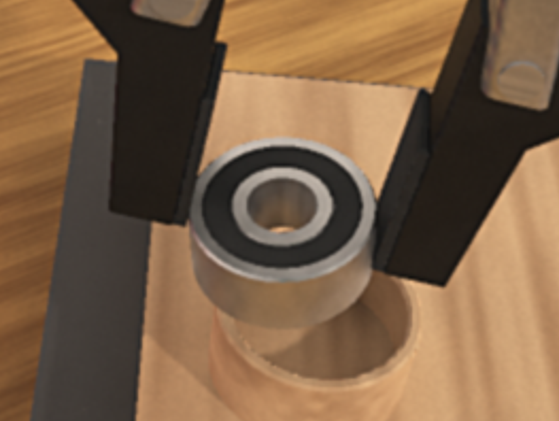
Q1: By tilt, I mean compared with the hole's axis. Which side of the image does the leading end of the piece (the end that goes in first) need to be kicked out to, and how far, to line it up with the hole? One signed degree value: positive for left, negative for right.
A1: 7°

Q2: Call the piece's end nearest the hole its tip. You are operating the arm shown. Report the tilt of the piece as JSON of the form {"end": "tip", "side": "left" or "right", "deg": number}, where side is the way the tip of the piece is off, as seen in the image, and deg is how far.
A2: {"end": "tip", "side": "right", "deg": 7}

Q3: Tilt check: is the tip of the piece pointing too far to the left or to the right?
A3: right

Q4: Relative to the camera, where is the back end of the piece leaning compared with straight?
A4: Toward the camera

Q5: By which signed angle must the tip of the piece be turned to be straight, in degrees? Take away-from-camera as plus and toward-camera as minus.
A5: -5°

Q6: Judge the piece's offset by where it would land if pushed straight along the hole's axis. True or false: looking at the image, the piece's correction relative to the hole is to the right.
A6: True

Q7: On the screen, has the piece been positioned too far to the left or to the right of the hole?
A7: It has been positioned too far to the left.

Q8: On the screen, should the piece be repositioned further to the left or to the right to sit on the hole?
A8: It should be repositioned further to the right.
